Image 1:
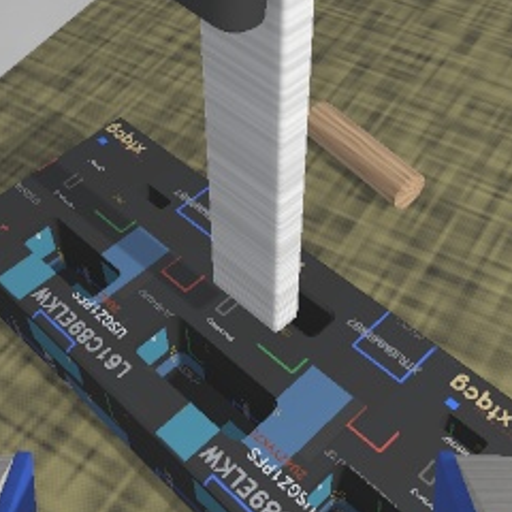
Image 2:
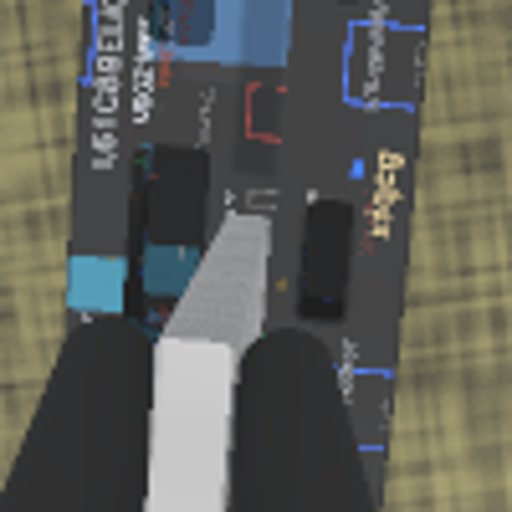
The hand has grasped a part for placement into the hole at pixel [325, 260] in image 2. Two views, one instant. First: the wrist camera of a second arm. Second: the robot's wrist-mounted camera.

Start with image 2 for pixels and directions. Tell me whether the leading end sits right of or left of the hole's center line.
Left
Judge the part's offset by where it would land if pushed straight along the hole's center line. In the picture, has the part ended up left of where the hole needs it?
Yes
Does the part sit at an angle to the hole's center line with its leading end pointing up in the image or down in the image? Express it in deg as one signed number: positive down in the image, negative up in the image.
-0.9
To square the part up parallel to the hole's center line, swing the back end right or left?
Left
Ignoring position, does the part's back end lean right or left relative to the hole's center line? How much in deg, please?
2.0 deg right
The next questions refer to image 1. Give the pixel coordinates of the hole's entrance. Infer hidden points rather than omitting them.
(290, 300)
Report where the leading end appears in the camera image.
(254, 297)
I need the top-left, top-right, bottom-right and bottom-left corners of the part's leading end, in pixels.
(211, 280), (234, 263), (299, 313), (276, 333)
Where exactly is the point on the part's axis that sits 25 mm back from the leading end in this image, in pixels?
(254, 232)
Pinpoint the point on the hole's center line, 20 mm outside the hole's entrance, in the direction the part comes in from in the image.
(289, 255)
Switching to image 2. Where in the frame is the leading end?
(243, 276)
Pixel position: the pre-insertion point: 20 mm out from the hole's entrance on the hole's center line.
(322, 275)
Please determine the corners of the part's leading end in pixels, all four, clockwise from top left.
(226, 213), (270, 217), (261, 337), (217, 334)
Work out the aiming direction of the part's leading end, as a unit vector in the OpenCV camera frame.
[0.05, -0.20, 0.98]
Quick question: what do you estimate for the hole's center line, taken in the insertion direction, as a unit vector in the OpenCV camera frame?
[0.08, -0.18, 0.98]
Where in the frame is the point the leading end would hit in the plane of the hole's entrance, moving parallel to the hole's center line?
(251, 262)
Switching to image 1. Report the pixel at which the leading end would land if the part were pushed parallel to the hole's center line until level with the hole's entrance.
(256, 336)
